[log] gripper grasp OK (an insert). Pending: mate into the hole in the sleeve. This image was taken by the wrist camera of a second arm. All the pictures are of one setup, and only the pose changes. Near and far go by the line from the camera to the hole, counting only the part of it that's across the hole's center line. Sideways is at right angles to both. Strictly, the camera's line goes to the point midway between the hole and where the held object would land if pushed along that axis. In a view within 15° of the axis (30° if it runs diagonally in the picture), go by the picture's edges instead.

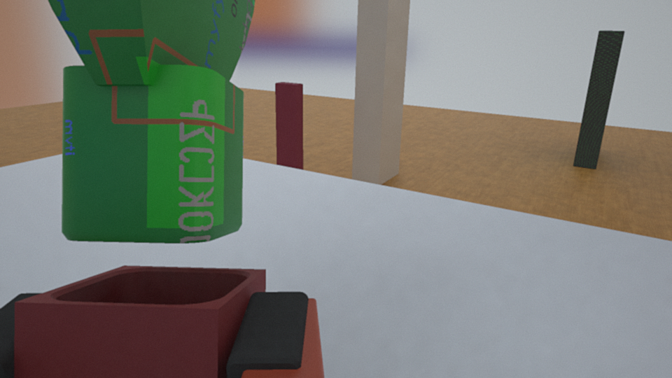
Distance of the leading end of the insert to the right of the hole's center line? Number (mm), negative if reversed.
0
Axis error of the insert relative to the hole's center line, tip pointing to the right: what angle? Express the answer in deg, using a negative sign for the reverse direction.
0
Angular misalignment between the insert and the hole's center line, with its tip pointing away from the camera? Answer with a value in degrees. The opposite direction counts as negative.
0
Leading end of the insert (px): (161, 234)
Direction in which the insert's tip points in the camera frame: [-0.01, 1.00, 0.00]

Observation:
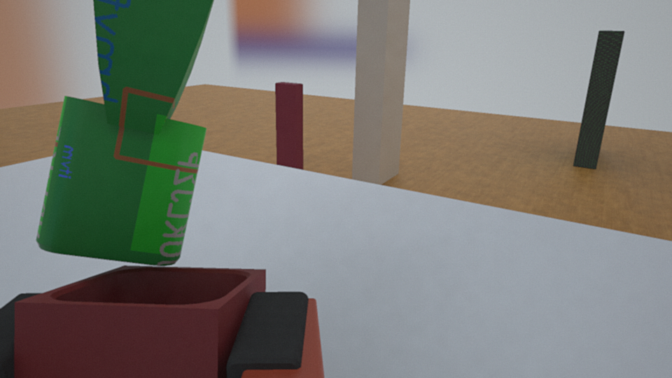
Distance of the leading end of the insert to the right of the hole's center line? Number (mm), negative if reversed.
-8
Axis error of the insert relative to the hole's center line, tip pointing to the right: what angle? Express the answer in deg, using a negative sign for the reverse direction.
-10
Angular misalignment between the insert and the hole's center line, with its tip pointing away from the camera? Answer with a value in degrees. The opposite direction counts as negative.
5
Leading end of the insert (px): (115, 245)
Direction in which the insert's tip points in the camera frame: [-0.21, 0.98, 0.02]

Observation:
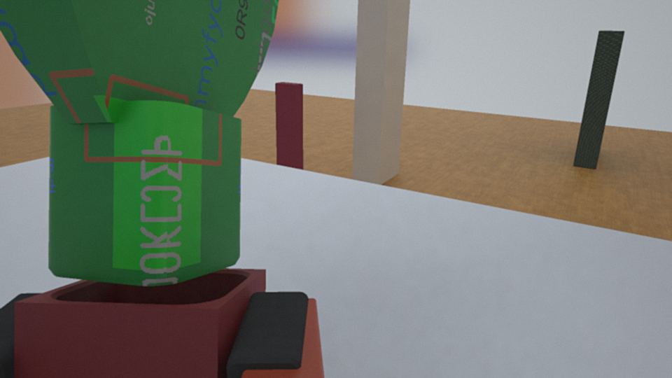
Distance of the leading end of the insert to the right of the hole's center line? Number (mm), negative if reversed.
-2
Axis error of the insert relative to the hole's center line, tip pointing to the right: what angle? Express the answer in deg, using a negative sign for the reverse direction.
0
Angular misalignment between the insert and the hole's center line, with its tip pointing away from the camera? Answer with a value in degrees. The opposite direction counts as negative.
0
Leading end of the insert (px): (151, 268)
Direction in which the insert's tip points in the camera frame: [-0.01, 1.00, 0.00]

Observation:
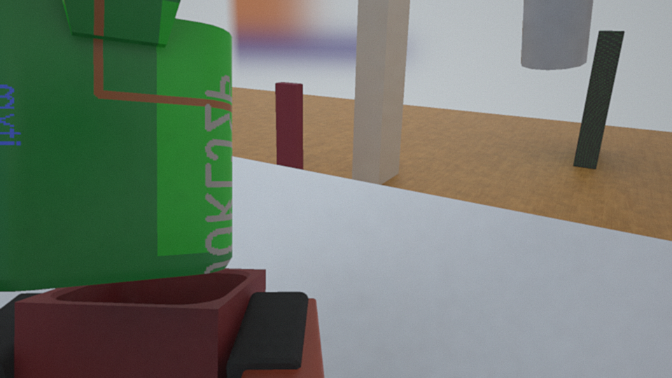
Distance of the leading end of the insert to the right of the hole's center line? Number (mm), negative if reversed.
-6
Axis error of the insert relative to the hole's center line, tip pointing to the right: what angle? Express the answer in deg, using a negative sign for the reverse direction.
1
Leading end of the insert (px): (113, 264)
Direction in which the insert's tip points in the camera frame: [0.00, 1.00, 0.00]

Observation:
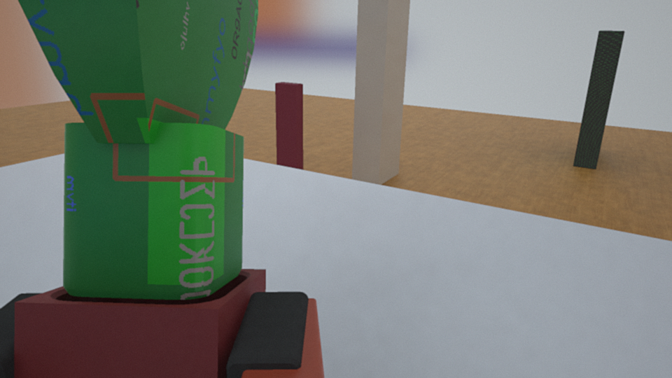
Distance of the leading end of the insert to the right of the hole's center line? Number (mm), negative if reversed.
0
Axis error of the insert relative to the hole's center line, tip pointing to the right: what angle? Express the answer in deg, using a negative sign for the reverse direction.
0
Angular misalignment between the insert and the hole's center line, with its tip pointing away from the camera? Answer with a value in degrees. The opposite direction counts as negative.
0
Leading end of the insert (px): (161, 282)
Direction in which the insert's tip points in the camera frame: [-0.01, 1.00, 0.00]

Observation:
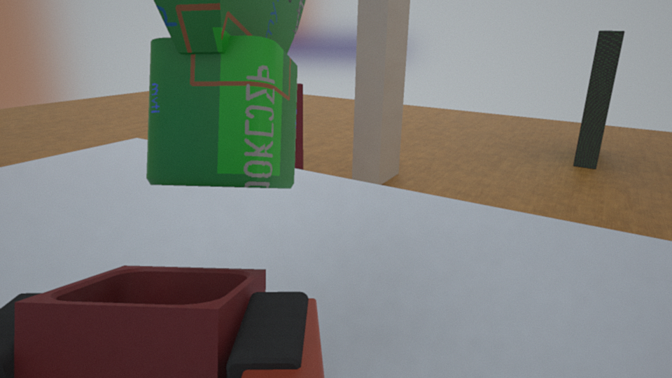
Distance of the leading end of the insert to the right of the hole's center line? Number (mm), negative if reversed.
11
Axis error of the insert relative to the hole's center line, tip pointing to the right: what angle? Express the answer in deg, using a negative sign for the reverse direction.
-1
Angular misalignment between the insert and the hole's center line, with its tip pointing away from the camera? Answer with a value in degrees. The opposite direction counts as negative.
-1
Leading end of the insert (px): (225, 186)
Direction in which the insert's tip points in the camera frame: [-0.03, 1.00, -0.01]

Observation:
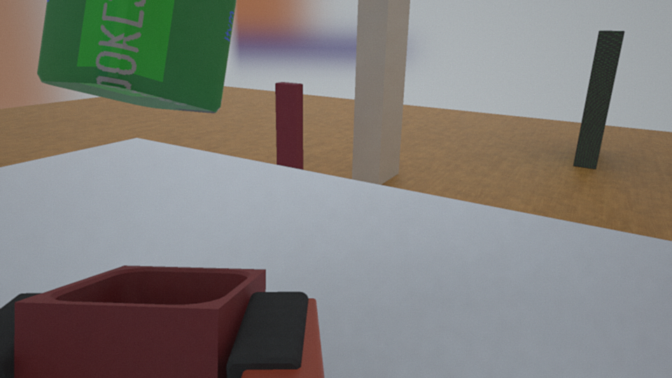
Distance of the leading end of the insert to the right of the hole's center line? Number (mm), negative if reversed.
-5
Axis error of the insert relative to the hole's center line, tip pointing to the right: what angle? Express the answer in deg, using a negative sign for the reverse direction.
-7
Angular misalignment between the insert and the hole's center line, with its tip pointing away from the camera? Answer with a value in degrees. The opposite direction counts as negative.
4
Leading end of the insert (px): (132, 98)
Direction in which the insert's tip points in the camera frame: [-0.15, 0.99, 0.02]

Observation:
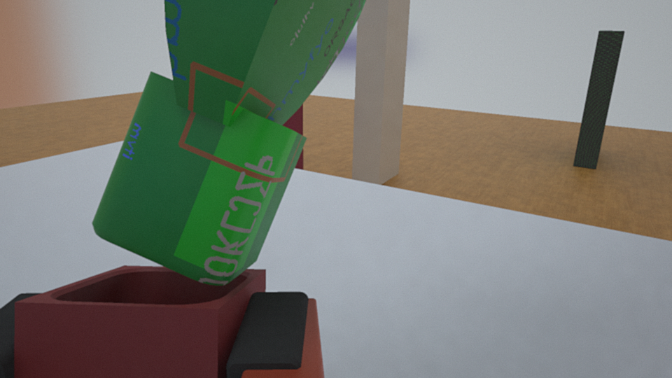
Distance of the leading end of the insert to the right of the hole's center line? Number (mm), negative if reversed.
3
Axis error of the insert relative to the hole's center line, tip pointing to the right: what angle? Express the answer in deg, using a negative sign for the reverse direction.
-19
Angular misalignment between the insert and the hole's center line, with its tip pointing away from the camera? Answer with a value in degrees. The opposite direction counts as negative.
10
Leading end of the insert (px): (180, 248)
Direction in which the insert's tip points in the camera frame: [-0.38, 0.92, 0.05]
